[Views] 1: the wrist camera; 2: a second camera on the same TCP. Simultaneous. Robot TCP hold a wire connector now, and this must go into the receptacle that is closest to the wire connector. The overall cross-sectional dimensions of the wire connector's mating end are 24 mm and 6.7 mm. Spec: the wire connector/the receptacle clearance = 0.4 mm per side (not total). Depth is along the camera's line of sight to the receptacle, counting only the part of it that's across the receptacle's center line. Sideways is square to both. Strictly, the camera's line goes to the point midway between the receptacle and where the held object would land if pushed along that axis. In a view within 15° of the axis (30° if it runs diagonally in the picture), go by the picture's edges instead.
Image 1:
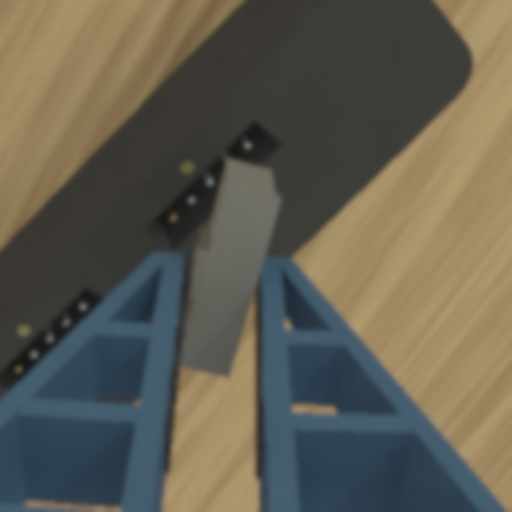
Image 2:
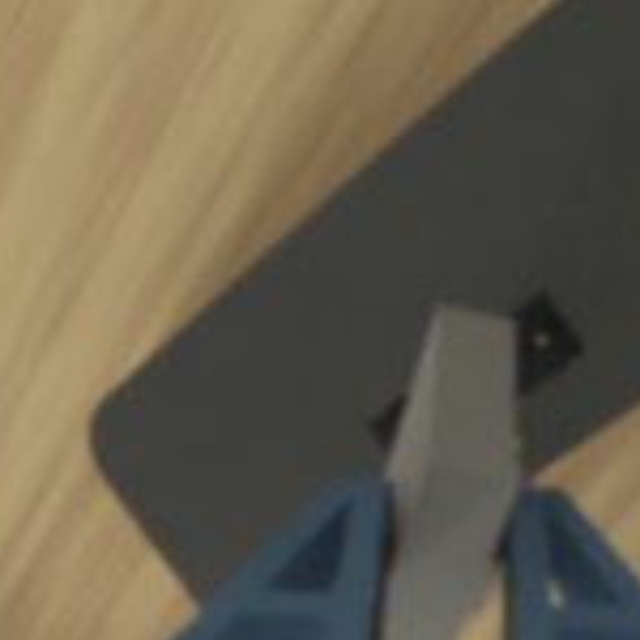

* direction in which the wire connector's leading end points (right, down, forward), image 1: [0.06, -0.22, 0.97]
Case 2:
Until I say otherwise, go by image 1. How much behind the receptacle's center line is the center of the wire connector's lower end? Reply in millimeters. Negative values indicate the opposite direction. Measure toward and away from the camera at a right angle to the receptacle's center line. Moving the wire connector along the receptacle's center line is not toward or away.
0.9
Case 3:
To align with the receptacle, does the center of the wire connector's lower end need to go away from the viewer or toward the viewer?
toward
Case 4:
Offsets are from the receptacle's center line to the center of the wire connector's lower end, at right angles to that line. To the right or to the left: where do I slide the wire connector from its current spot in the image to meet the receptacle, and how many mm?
To the right, 2.2 mm
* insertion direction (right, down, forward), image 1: [-0.31, -0.53, 0.79]
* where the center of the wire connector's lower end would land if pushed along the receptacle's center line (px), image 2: (488, 375)
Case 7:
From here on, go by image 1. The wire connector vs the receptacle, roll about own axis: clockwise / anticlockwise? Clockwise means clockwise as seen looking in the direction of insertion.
anticlockwise
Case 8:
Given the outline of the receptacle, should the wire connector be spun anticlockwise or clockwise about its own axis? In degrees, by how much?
clockwise, 30.5°
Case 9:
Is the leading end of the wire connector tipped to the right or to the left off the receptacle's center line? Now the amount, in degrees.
right, 8.6°
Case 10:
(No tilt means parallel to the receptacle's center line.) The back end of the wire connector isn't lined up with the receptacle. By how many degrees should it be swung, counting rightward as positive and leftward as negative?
+8.6°
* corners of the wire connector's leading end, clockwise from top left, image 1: (227, 158), (271, 169), (230, 317), (188, 306)
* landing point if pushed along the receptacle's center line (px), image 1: (204, 198)
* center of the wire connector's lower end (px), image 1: (228, 239)
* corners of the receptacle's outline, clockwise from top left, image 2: (365, 423), (542, 289), (590, 353), (409, 482)
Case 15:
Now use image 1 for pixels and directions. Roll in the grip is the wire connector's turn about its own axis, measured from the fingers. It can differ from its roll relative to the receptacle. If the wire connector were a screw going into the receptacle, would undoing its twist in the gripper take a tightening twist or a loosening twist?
It would take a loosening twist of 12.2 degrees.
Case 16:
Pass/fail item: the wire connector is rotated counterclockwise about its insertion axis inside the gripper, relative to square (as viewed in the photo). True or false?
False
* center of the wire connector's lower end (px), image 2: (443, 411)
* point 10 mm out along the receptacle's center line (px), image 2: (432, 422)
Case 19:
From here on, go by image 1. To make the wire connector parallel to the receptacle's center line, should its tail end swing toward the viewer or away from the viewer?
away
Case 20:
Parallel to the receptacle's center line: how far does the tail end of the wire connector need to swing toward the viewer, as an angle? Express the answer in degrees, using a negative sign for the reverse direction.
-29.1
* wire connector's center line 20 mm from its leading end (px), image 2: (435, 576)
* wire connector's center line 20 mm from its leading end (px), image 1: (227, 284)
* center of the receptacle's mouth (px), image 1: (213, 187)
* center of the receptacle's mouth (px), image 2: (473, 390)
